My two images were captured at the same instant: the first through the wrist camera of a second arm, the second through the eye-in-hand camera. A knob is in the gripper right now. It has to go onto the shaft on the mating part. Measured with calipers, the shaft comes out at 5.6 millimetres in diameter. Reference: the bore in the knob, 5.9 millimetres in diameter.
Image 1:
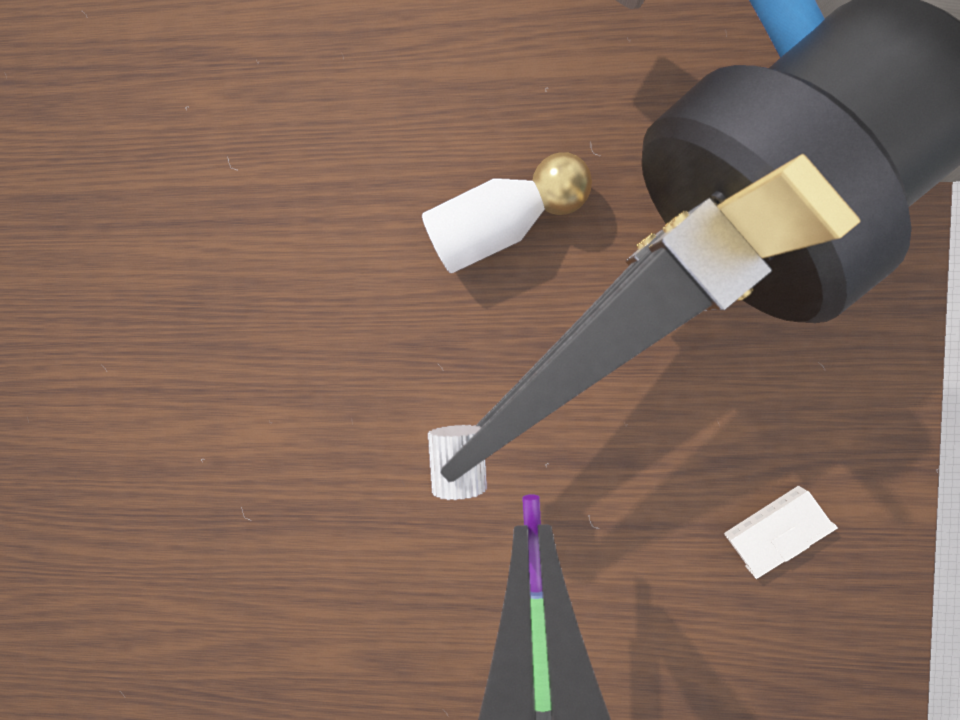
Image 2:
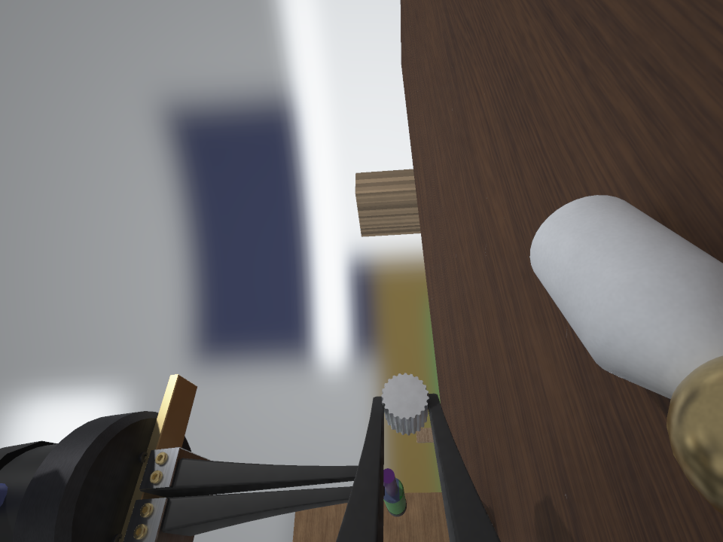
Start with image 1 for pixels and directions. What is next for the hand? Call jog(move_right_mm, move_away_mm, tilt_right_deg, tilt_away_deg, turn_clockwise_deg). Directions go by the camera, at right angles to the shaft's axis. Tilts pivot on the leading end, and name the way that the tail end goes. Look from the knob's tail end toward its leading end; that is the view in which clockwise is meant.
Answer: jog(24.1, -11.4, 0, 0, 0)

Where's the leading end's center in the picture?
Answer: (459, 490)

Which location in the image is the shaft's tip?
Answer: (530, 497)

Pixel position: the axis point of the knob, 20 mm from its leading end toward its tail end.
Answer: (455, 434)

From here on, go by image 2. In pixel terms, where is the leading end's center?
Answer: (406, 413)

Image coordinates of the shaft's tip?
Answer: (387, 475)

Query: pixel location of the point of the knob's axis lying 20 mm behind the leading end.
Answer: (405, 396)

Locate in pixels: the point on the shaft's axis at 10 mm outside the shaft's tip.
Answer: (386, 470)

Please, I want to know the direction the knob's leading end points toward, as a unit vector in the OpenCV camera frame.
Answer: [0.11, 0.62, 0.78]

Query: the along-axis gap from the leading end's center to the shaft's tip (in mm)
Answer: 0 mm

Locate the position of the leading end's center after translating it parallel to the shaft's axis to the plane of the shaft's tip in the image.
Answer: (406, 413)

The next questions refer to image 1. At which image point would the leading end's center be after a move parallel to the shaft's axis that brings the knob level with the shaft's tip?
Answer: (459, 490)
